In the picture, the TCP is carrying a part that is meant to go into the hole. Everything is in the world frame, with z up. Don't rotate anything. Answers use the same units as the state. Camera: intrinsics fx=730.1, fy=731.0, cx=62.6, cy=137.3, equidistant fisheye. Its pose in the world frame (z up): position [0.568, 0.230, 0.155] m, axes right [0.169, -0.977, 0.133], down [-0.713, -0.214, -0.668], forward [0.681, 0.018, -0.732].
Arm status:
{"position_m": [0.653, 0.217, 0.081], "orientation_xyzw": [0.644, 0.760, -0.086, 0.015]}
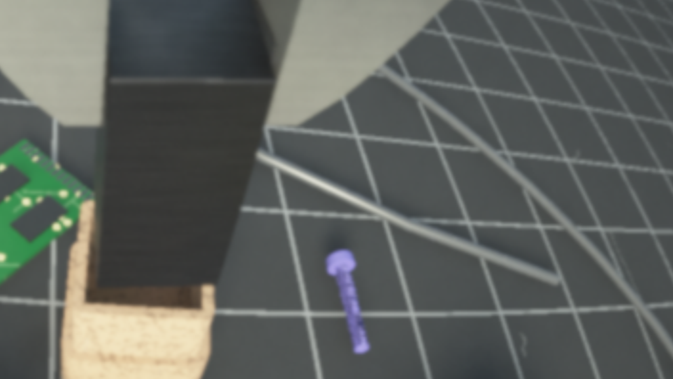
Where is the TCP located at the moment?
[0.653, 0.217, 0.081]
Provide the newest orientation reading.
[0.644, 0.760, -0.086, 0.015]
